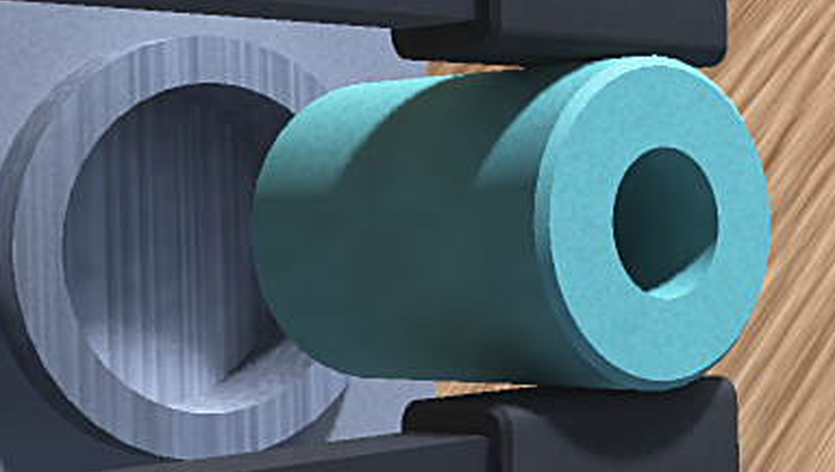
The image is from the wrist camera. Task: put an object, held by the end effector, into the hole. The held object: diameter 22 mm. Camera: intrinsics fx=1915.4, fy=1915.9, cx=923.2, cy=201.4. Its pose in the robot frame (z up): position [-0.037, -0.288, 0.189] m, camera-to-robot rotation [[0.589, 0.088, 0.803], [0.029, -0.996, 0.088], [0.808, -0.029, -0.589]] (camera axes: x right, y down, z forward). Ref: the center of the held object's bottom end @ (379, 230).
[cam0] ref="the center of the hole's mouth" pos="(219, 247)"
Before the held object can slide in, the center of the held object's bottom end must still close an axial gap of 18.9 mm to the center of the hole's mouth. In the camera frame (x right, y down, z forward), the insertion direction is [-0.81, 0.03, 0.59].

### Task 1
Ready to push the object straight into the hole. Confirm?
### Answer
Yes. It's lined up and straight, so guide it straight in.
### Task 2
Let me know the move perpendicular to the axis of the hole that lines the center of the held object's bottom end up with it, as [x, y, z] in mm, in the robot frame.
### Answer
[-0.8, -1.0, 0.0]
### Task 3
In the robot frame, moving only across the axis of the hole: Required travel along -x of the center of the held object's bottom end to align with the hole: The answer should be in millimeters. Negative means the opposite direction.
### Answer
0.8
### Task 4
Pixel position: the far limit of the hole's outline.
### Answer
(355, 243)
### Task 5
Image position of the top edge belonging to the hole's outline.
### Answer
(215, 82)
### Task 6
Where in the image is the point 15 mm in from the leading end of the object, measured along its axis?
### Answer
(515, 226)
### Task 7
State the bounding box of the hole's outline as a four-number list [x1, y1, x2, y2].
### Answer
[62, 83, 355, 413]
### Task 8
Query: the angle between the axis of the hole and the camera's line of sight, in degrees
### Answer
33.7
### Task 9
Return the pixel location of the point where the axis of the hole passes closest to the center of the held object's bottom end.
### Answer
(369, 243)
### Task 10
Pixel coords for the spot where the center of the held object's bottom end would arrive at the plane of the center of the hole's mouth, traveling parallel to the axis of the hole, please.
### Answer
(228, 235)
